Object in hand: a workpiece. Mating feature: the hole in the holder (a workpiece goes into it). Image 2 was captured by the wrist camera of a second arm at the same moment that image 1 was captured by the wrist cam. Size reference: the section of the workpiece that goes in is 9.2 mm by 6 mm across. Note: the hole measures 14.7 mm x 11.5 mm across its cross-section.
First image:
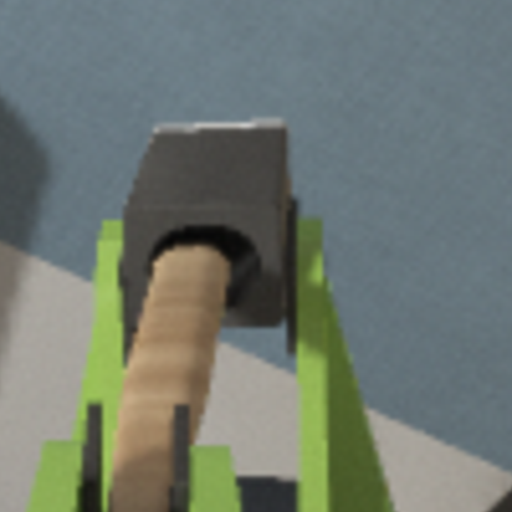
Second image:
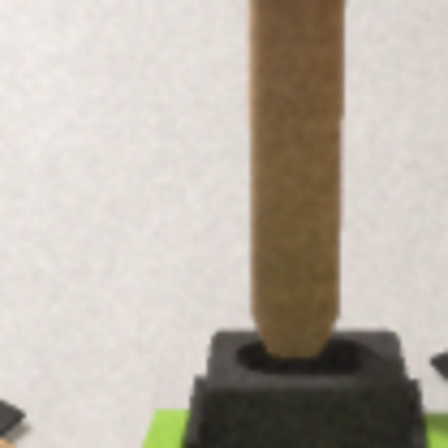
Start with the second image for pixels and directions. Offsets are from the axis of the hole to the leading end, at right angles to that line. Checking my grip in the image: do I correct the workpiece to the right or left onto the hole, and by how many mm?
Right, 1.2 mm

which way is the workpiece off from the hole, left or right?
left

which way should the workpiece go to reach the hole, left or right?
right

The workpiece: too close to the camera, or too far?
Too far

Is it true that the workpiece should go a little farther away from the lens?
No

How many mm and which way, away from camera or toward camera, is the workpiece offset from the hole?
1.2 mm away from the camera.
